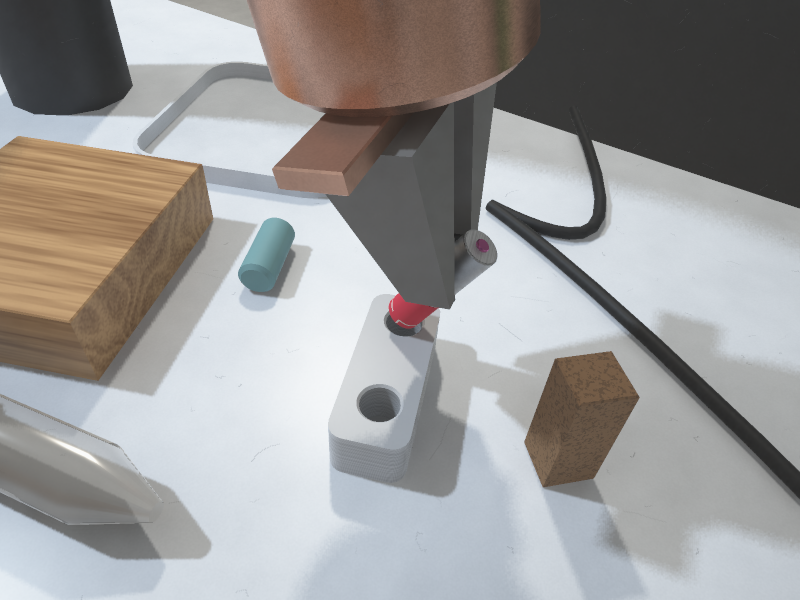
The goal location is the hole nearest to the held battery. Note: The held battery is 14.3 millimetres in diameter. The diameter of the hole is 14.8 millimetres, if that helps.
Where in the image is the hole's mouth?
(404, 321)
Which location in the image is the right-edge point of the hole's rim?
(422, 322)
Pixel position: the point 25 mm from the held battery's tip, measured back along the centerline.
(439, 282)
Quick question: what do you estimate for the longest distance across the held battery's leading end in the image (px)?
36
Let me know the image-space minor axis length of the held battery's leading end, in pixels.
26
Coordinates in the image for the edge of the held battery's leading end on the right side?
(418, 318)
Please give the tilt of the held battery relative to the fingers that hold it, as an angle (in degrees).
42.8
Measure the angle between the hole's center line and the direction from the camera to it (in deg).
44.0
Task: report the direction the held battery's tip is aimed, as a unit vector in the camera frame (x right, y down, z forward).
[-0.52, 0.46, 0.72]
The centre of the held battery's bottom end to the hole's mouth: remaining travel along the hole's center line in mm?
5 mm
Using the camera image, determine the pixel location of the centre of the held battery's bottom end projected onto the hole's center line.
(405, 311)
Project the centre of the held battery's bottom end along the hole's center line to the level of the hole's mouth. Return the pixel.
(402, 322)
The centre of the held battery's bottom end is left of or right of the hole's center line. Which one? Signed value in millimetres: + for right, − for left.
-1
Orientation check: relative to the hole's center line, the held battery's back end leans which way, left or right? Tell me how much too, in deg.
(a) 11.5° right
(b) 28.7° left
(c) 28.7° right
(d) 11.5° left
c
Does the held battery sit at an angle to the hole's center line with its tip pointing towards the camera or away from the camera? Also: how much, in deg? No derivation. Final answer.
11.2° away
